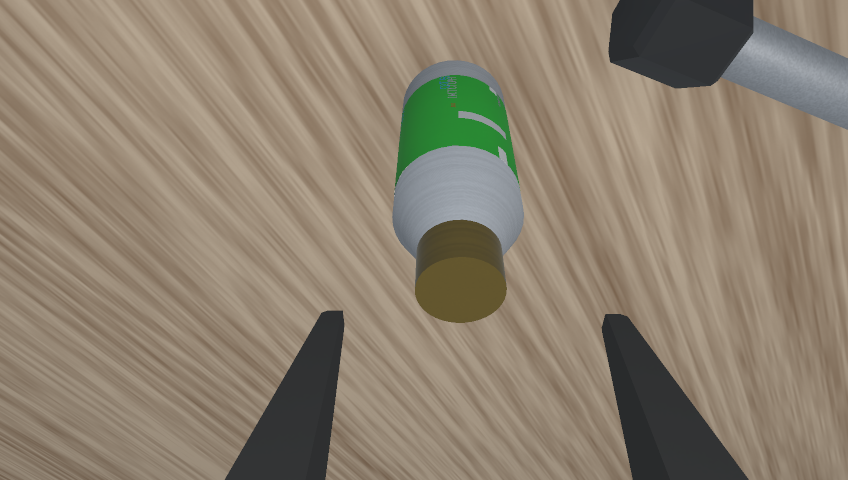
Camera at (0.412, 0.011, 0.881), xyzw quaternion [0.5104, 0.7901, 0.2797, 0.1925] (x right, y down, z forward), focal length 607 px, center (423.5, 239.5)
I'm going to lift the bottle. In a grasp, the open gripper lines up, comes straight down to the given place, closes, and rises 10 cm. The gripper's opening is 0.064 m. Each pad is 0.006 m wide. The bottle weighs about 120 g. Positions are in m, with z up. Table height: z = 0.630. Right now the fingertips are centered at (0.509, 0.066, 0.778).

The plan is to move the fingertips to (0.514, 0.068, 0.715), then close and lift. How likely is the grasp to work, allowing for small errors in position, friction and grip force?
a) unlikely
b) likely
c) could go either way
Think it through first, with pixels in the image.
Open fingertips: (368, 191) and (561, 192)
Their height above the table: 0.085 m
Way in: clear.
The fingers overlap it by 0.033 m from their tips.
They meet a corner or a slope.
That's too steep for friction to hold.
Answer: a
